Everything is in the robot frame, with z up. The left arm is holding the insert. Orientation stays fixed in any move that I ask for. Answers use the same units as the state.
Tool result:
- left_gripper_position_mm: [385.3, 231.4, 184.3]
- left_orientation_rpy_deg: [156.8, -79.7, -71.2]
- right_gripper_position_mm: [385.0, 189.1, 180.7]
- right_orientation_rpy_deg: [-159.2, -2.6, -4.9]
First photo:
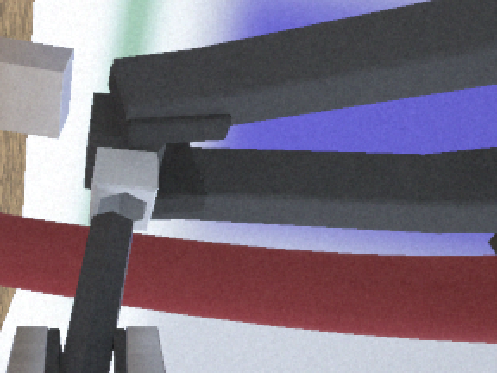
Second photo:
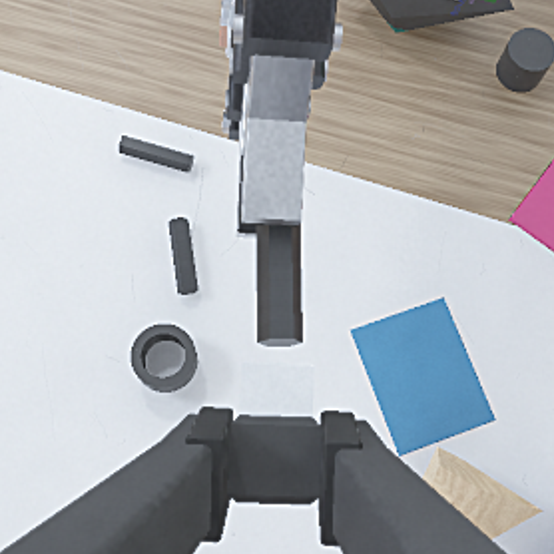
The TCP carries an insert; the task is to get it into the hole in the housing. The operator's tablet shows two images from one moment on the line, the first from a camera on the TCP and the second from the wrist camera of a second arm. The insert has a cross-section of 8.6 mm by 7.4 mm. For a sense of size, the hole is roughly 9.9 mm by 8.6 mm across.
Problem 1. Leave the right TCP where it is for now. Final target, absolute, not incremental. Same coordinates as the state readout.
[385.0, 189.1, 180.7]

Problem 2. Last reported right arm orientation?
[-159.2, -2.6, -4.9]
